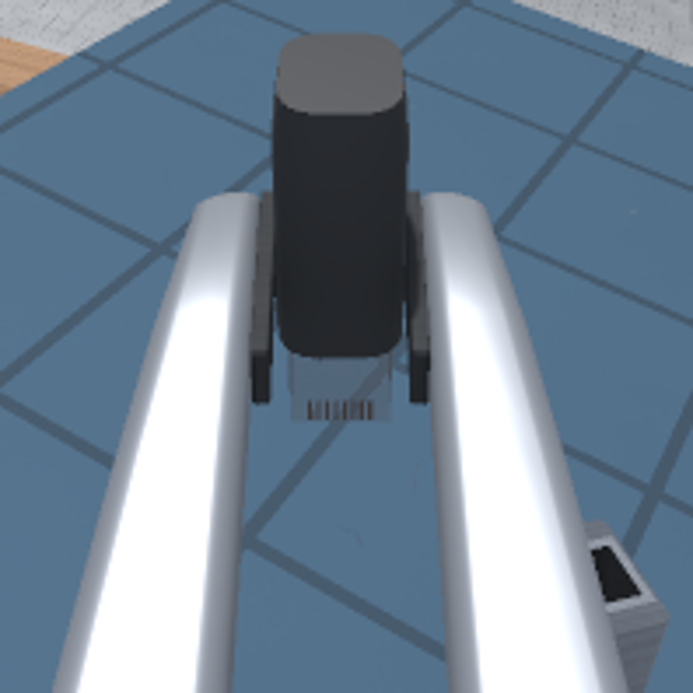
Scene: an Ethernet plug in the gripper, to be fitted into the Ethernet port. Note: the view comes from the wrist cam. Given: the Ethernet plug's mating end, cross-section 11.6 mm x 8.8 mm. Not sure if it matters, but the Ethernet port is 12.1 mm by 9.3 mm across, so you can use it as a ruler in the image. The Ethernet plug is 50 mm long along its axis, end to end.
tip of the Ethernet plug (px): (340, 399)
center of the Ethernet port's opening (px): (581, 580)
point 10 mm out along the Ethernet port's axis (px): (601, 512)
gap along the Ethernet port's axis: 8.4 mm
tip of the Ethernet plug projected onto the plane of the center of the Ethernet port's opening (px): (328, 454)
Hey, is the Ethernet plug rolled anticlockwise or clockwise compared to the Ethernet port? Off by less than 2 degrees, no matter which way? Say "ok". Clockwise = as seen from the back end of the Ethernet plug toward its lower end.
clockwise
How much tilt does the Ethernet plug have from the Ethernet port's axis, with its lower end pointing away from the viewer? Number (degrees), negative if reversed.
+12.6
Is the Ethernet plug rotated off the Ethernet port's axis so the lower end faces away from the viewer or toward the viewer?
away
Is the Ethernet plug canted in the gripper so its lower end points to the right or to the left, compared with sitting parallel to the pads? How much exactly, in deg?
0.0 degrees
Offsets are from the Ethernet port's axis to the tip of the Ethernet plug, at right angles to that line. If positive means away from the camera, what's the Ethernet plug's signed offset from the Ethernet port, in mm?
+6.2 mm
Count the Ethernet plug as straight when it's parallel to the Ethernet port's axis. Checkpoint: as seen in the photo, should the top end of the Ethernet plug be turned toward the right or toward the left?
right
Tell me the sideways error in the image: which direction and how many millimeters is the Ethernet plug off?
Left, 31.6 mm
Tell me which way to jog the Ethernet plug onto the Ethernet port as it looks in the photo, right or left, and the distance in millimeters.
Right, 31.6 millimeters
